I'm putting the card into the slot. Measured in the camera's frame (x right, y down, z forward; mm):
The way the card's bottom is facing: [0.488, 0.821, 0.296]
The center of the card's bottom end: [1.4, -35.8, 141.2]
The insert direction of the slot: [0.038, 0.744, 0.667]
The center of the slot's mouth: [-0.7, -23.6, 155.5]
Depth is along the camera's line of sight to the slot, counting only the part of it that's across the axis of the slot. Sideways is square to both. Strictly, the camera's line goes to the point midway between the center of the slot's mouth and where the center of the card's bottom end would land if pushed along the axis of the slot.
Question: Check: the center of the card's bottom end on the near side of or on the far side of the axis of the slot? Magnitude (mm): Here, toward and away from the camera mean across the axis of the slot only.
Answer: 2.5 mm to the near side

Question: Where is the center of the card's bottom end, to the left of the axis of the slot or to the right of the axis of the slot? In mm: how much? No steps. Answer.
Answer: 2.8 mm right

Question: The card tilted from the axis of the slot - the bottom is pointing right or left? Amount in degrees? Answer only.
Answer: 27 deg right

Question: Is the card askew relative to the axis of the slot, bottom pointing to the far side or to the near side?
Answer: near side
